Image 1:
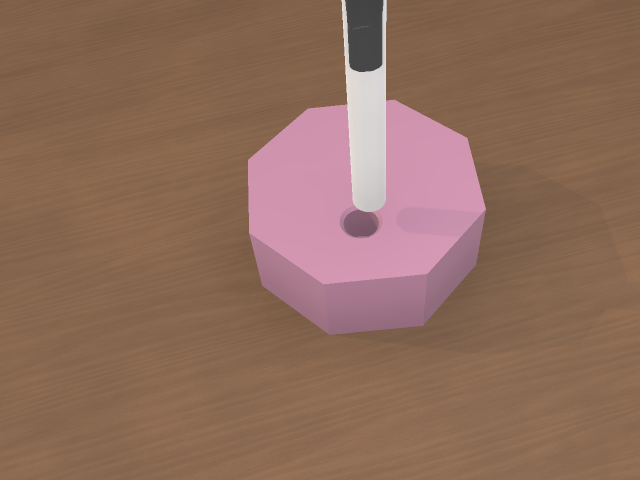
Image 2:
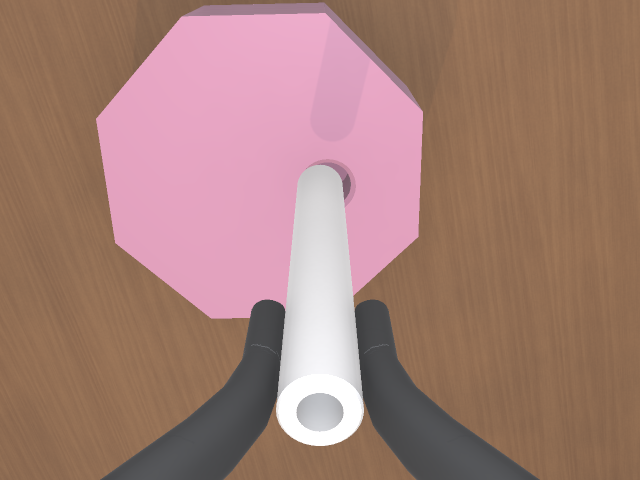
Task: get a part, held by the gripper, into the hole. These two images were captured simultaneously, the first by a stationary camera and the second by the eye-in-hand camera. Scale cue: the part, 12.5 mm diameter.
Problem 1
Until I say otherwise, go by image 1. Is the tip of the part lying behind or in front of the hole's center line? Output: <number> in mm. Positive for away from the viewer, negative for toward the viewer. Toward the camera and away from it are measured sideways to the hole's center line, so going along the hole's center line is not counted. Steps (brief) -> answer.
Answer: Image 1: tip at [369, 198], hole at [361, 221]
Image 2: tip at [320, 186], hole at [327, 186]
Let g be the gap along the axis, d the offset away from image 1's camera, and s the offset to the right in image 1
s ≈ 3.4 mm
In image 1 it looks 8.2 mm out along the axis: 0.61 g + 0.79 d - 0.01 s = 8.2
In image 2 it looks -2.1 mm across the axis (right is positive): -1.0 d + 0.09 s = -2.1
Solving: g = 10.4 mm, d = 2.4 mm
Final answer: +2.4
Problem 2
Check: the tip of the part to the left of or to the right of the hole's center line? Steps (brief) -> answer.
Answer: Tip at [369, 198], hole at [361, 221]
Gap along the axis ≈ 10.4 mm
Pushed straight in, it lands at [369, 215]
Its miss has a component of 8.8 px to the right
Scale that way ≈ 2.59 px/mm
Offset = 8.8 / 2.59 = 3.4 mm
Final answer: Right
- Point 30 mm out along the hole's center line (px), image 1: [358, 169]
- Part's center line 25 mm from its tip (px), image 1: [368, 153]
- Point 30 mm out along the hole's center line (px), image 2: [328, 224]
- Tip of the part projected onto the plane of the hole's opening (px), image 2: [320, 174]
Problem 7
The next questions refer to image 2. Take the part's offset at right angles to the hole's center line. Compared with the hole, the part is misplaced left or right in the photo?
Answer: Left
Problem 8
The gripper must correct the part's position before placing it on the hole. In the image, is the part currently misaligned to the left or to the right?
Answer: To the left
